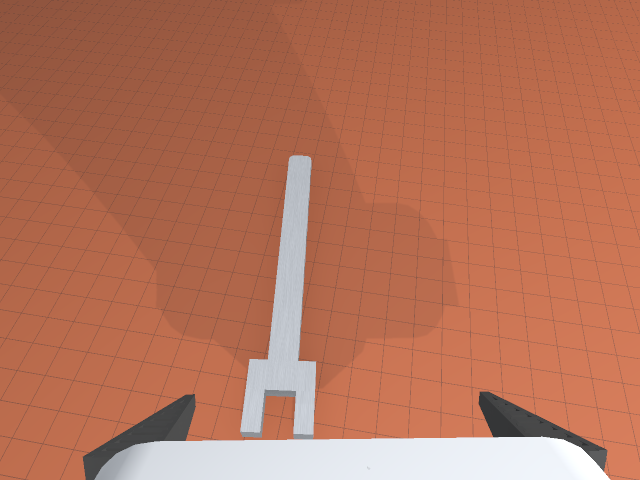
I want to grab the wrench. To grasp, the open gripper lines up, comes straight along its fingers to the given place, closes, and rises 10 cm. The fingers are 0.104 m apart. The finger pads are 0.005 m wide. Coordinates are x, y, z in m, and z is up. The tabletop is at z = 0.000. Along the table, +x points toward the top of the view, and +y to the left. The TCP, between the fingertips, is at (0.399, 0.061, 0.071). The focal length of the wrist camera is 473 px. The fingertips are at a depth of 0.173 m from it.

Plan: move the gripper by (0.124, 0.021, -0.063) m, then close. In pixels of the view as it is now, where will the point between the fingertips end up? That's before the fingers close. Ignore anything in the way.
(296, 234)

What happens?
It's held firmly, and lifts cleanly.
